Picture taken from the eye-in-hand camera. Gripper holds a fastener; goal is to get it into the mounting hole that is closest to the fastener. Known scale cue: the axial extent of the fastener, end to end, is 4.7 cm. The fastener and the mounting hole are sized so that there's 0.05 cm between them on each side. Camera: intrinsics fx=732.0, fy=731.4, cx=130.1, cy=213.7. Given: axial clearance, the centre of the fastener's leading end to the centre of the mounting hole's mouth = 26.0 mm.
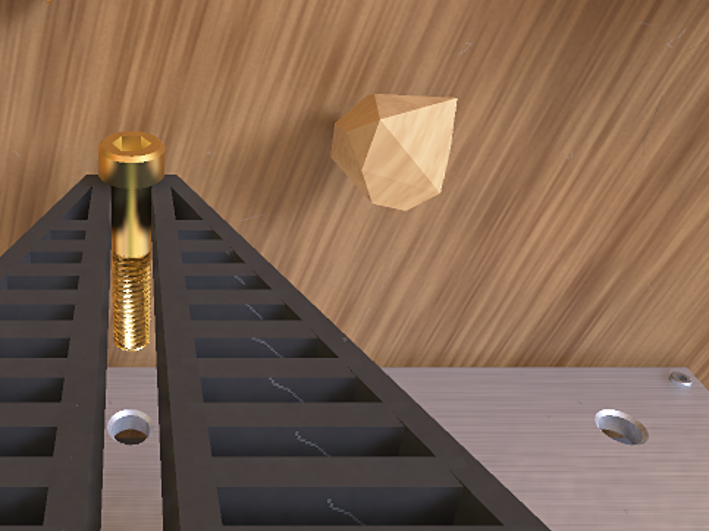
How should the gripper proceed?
It's lined up and straight, so guide it straight in.
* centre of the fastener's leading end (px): [131, 340]
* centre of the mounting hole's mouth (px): [130, 426]
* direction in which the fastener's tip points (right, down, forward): [0.00, 0.86, 0.52]
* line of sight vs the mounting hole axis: 43°
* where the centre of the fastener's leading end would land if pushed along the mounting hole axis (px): [131, 425]
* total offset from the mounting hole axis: 1 mm
